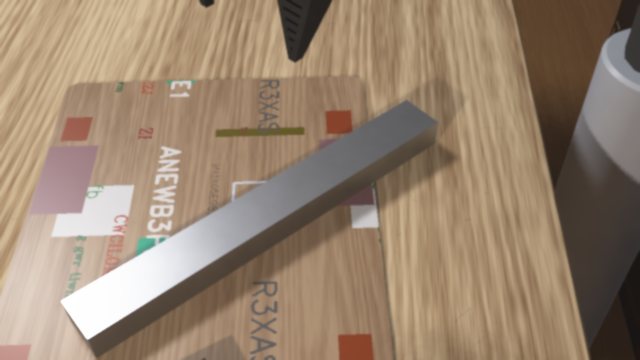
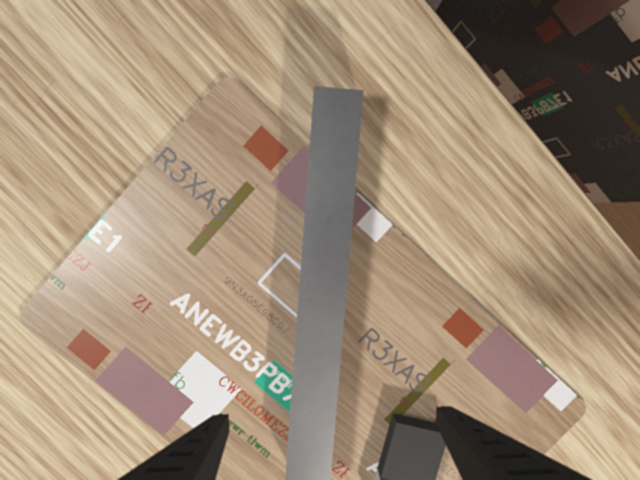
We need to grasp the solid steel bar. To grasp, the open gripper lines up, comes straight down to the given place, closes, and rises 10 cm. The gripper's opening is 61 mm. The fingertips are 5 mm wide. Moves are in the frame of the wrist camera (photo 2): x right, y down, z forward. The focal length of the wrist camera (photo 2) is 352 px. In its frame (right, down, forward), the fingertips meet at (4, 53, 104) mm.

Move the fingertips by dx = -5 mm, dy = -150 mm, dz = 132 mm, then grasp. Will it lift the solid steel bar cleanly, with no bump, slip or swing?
No.

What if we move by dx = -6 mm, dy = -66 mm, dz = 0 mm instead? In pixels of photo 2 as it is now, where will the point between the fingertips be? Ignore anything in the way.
(313, 193)

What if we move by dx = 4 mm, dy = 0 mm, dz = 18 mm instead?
(342, 392)

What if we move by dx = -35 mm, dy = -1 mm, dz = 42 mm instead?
(245, 365)

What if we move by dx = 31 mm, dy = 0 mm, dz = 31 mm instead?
(411, 377)

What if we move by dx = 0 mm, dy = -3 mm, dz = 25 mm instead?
(330, 375)

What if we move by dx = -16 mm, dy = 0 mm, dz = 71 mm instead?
(295, 346)
